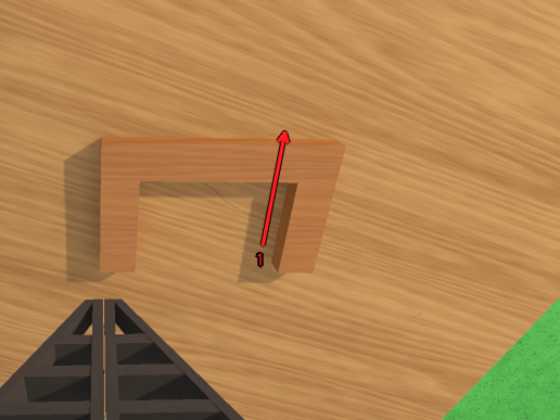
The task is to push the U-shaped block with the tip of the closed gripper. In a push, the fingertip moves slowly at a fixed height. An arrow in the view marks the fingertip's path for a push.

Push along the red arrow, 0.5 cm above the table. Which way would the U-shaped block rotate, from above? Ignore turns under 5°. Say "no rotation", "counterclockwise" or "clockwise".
counterclockwise
